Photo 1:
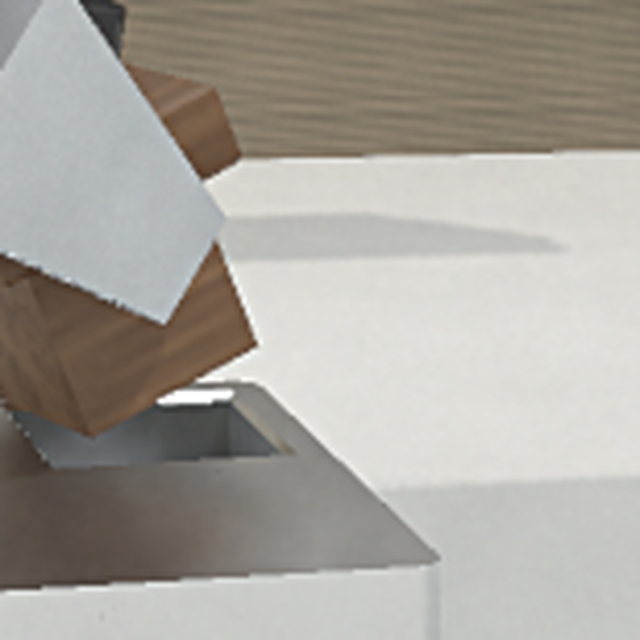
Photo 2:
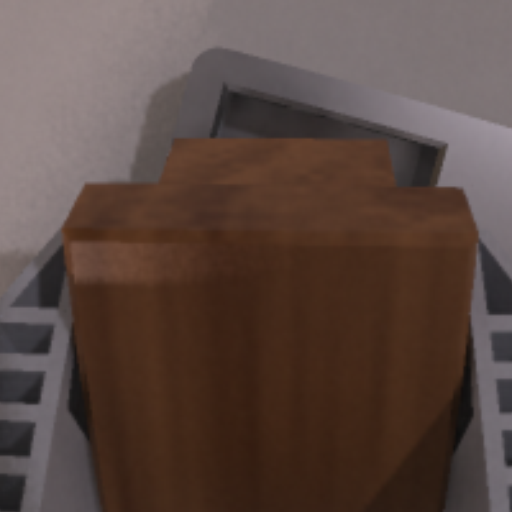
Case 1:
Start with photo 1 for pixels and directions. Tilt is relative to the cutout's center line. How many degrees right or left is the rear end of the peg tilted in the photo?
19° left.

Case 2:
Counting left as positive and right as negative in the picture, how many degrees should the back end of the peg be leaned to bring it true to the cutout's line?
-19°

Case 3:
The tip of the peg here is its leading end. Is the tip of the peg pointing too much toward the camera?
No

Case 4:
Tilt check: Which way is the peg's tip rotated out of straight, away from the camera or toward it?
The tip is rotated 8° away from the camera.

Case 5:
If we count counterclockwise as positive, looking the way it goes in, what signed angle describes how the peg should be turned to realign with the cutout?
-15°

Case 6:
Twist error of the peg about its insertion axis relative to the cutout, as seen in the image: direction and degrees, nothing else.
counterclockwise 15°

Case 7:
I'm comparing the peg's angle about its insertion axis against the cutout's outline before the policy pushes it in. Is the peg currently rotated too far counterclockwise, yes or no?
Yes.

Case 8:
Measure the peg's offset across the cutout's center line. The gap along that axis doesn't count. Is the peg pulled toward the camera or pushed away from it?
pushed

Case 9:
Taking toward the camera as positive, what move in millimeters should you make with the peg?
3.4 mm

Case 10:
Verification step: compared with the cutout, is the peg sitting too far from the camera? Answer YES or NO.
YES

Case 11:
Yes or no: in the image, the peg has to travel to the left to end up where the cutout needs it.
No

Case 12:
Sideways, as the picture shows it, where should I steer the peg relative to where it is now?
Further right
